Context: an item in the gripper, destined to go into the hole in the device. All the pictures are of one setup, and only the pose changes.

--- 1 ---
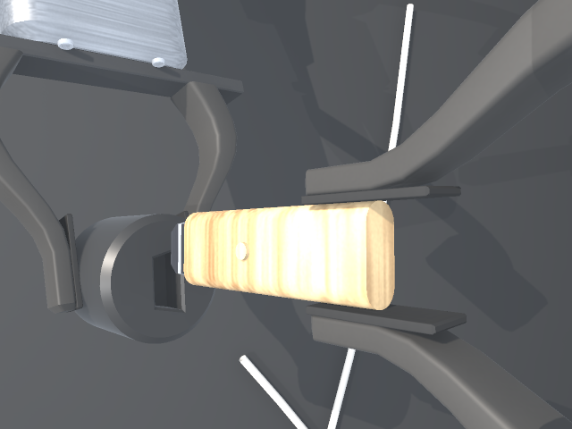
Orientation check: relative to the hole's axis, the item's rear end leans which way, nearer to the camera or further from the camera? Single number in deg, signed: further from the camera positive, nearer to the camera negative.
0
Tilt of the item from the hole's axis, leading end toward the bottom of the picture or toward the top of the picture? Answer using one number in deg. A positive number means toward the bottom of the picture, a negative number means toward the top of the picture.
0
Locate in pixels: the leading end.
(179, 248)
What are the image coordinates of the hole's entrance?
(168, 281)

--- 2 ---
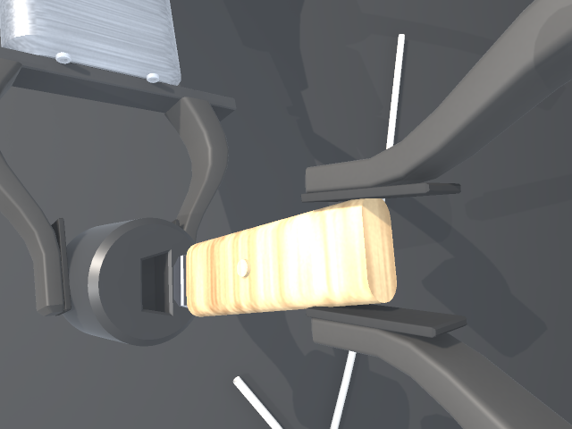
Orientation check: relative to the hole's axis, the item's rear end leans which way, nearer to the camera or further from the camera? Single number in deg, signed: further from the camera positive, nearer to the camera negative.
-1
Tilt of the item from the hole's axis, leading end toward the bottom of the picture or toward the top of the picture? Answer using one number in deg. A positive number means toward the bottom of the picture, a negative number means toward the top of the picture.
6
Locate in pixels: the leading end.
(182, 282)
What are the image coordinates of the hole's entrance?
(156, 283)

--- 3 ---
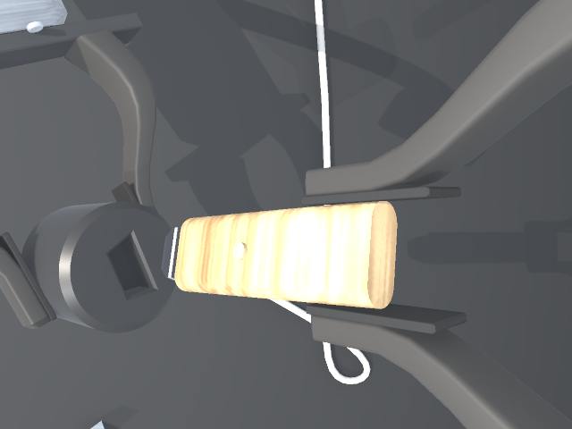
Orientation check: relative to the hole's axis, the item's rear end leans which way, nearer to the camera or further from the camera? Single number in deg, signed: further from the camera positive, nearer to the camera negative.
-1
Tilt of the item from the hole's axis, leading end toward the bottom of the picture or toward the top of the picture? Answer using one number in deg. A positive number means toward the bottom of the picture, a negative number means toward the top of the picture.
2
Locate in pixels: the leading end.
(171, 254)
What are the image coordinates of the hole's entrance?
(131, 268)

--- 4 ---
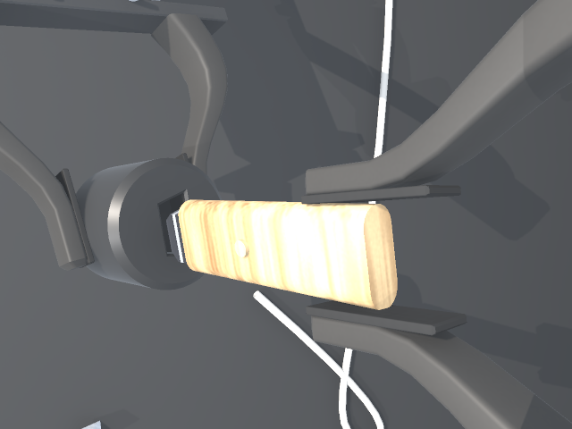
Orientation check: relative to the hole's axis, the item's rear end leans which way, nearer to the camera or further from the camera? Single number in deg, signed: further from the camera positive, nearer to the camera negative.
1
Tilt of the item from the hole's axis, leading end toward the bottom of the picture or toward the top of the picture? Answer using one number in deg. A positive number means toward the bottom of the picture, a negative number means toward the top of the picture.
-2
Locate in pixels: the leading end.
(176, 233)
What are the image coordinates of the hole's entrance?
(177, 226)
